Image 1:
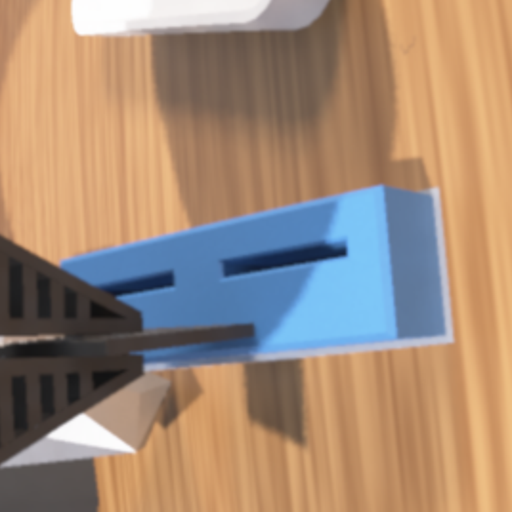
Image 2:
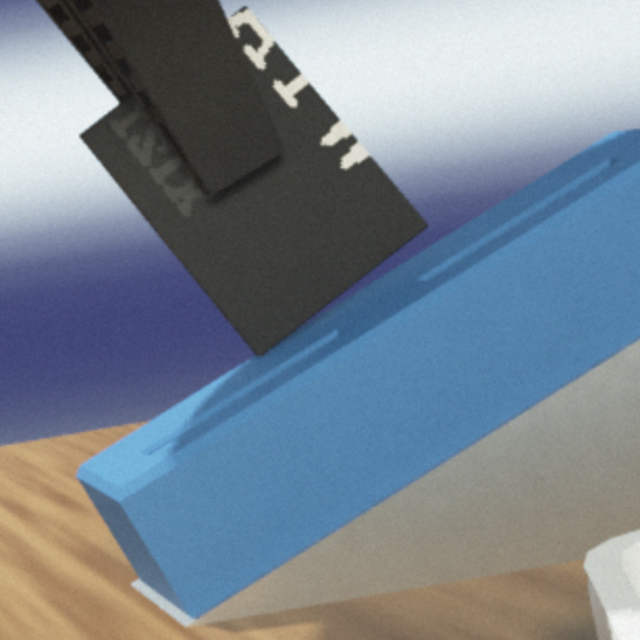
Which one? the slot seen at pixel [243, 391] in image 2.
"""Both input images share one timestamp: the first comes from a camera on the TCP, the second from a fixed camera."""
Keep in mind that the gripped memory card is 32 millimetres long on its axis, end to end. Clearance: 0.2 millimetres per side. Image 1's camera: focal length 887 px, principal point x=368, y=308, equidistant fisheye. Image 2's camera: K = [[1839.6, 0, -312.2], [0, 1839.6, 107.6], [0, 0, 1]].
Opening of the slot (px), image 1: x=279, y=260
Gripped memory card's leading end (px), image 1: x=194, y=332
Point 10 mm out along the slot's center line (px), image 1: x=233, y=257
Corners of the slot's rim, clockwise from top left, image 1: x=220, y=263, x=344, y=239, x=346, y=256, x=221, y=278
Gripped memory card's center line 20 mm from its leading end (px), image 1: x=106, y=342
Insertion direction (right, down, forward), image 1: [0.56, 0.00, 0.83]
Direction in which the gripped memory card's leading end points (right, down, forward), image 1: [0.47, -0.05, 0.88]
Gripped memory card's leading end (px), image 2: x=342, y=291
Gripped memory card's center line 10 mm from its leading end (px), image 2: x=285, y=221
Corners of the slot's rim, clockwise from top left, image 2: x=145, y=450, x=334, y=331, x=342, y=332, x=151, y=452
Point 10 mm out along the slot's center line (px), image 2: x=193, y=311
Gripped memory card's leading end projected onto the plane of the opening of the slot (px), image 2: x=350, y=303
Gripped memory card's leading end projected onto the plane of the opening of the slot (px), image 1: x=201, y=332

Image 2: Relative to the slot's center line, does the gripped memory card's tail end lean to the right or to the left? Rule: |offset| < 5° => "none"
Left

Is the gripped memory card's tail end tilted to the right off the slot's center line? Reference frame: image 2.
No

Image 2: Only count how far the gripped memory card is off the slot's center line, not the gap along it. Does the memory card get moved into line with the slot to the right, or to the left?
left

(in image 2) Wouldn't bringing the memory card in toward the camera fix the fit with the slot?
Yes

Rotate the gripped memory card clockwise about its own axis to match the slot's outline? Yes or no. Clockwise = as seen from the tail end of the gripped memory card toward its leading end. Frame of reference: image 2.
No

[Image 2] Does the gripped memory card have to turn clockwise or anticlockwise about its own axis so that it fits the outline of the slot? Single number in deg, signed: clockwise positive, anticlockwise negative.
-3

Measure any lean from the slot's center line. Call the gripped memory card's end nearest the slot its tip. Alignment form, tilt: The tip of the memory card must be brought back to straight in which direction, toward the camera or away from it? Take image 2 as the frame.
The tip must be brought back 2° away from the camera.

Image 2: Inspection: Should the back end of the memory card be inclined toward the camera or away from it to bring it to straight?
The back end should be inclined 2° toward the camera.
